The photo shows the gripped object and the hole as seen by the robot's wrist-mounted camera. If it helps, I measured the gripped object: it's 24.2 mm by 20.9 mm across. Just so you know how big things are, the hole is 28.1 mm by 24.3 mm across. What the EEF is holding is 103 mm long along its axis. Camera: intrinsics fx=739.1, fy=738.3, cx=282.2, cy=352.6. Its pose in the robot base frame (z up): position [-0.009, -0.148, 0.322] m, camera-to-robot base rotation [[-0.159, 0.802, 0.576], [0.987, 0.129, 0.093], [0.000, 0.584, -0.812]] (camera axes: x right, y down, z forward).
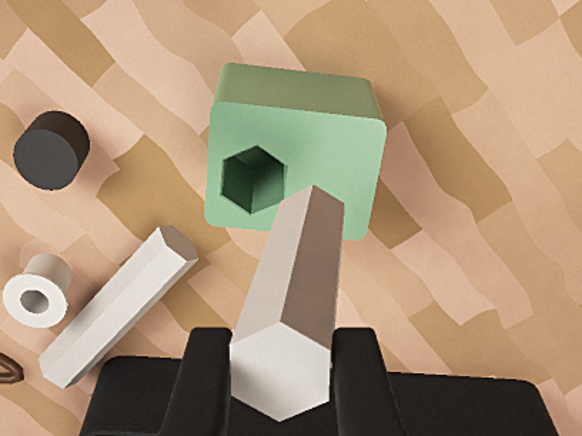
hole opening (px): [254, 181]
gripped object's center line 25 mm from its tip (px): [306, 245]
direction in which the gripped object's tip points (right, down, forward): [0.10, -0.47, 0.88]
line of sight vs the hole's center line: 23°
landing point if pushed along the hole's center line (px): [308, 168]
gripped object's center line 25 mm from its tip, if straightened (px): [314, 255]
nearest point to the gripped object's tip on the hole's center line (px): [250, 233]

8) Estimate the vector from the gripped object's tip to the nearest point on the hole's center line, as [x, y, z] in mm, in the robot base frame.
[8.3, -19.6, 0.0]

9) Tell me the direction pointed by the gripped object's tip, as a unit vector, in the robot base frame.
[0.11, 0.12, -0.99]

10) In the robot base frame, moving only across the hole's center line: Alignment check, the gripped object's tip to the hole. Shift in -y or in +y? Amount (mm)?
19.6 mm -y

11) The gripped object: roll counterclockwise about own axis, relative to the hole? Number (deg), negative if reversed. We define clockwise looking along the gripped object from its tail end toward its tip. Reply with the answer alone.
6

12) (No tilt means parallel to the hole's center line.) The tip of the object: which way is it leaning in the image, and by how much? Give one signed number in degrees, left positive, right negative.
-6°

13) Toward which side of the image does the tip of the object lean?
Right

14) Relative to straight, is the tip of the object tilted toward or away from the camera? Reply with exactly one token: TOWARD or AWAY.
AWAY

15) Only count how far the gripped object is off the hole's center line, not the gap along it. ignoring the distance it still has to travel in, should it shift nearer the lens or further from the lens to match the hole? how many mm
further from the lens, 5.2 mm

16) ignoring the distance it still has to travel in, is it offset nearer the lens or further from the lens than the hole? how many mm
nearer the lens, 5.2 mm
